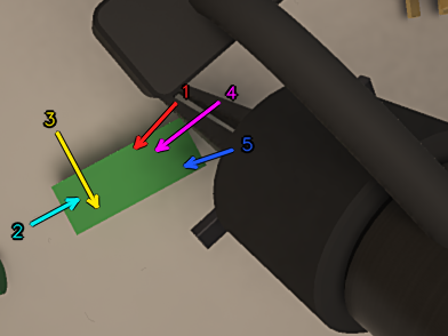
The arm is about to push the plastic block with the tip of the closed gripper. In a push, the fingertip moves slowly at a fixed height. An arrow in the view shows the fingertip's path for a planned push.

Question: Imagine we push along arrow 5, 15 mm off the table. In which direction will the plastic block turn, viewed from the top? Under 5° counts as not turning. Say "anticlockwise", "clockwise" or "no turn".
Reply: no turn
